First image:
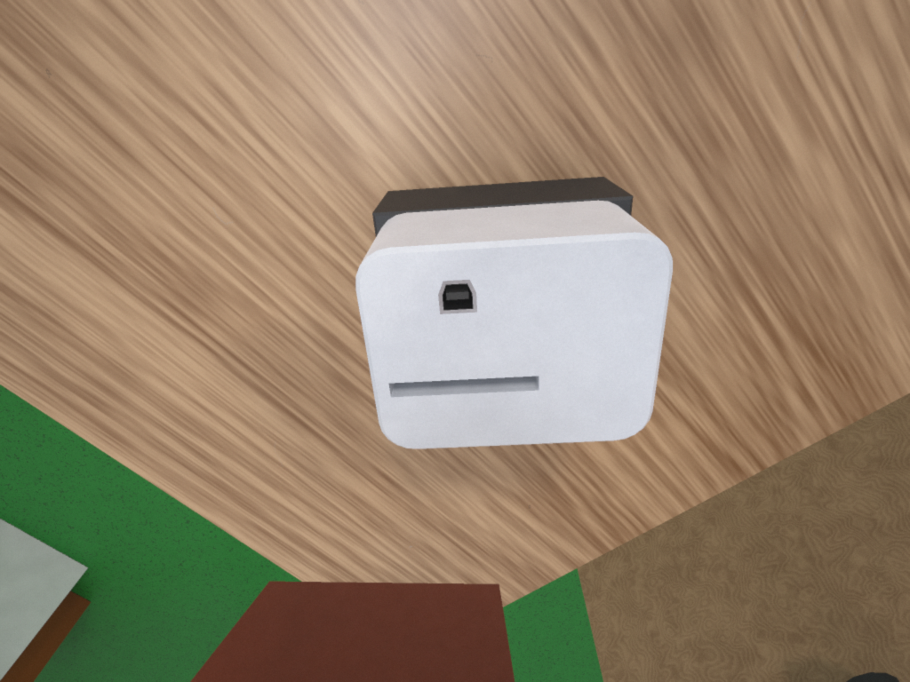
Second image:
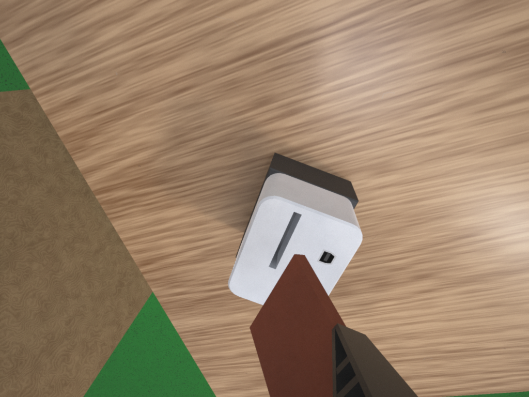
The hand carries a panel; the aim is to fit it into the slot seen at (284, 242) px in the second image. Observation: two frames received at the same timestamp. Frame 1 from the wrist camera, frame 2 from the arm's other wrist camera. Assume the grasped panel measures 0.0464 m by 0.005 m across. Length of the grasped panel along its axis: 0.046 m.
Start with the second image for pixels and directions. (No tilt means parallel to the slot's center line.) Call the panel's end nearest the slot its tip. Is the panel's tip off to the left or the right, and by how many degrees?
The left, 25.6°
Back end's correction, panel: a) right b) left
b
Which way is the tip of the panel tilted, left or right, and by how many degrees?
Left, 25.6 degrees
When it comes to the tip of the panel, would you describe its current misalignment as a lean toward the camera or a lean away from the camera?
Toward
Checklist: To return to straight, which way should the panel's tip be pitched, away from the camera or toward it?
The tip should be pitched 10.1° away from the camera.
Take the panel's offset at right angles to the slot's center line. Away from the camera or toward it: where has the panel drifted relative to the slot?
Toward it
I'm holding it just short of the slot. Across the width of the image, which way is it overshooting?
To the left.
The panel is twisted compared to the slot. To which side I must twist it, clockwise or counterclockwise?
Counterclockwise
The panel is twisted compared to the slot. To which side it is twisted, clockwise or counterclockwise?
Clockwise
